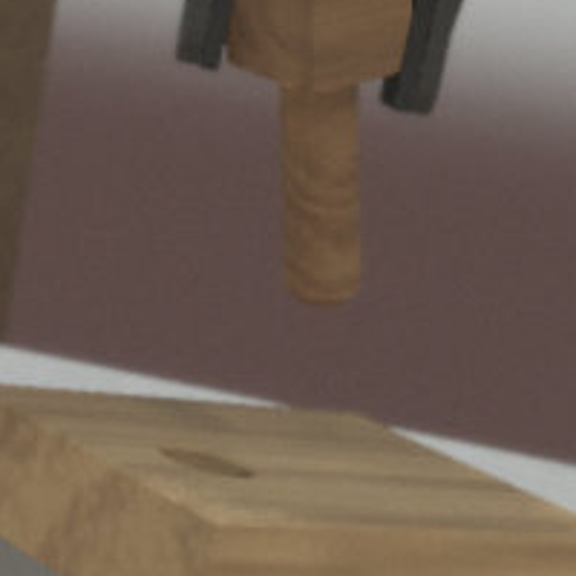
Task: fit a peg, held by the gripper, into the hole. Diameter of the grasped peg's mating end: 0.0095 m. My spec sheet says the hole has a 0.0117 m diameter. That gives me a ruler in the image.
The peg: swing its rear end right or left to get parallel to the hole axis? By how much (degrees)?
12 degrees right
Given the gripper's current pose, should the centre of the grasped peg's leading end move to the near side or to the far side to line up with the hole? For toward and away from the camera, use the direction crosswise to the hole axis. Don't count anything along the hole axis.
near side
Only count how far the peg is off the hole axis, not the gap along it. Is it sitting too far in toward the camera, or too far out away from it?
Too far out away from it
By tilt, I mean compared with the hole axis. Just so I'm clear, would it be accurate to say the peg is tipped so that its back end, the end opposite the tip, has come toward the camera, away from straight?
Yes
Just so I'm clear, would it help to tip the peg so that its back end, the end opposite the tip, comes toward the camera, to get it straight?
No
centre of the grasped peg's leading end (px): x=321, y=296
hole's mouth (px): x=207, y=460
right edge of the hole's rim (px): x=253, y=472
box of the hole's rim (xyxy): [161, 444, 253, 476]
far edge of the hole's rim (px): x=209, y=450
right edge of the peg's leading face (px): x=346, y=298
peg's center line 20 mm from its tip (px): x=319, y=147
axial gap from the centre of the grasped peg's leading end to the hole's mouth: 22.6 mm
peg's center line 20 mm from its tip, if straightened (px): x=353, y=142
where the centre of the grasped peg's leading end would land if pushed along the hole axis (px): x=286, y=471
